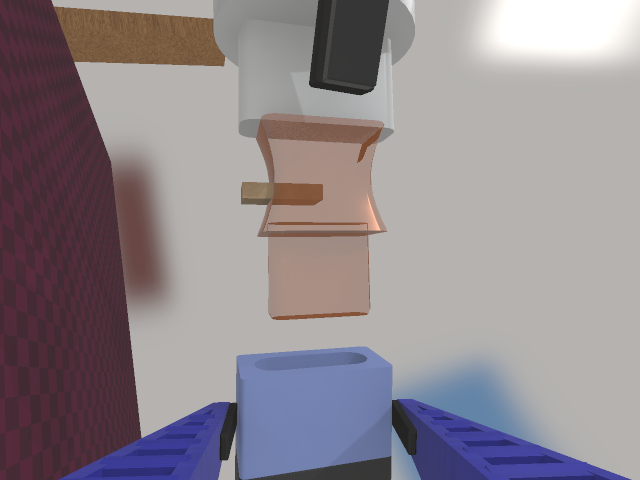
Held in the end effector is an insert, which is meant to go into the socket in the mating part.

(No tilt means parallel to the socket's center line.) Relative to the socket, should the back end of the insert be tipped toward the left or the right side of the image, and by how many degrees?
Toward the right side, 2 degrees
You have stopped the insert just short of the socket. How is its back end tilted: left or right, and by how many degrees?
Left, 2°
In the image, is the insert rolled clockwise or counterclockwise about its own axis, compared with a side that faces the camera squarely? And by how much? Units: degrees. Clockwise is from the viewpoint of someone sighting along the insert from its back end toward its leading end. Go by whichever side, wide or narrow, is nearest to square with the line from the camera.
14° counterclockwise
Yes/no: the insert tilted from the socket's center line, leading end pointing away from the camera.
No
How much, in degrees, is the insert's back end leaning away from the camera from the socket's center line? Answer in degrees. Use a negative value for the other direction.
3
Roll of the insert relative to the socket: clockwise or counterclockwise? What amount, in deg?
2° clockwise
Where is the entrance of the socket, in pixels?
(312, 360)
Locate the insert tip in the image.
(320, 315)
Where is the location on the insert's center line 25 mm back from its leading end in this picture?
(318, 227)
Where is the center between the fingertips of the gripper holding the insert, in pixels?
(313, 102)
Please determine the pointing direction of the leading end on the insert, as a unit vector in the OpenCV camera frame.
[0.02, 1.00, -0.06]
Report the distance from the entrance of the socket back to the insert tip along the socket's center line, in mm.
12.4
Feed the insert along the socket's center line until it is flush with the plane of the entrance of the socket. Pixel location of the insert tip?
(320, 359)
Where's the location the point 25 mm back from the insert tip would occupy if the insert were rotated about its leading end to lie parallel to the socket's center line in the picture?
(321, 227)
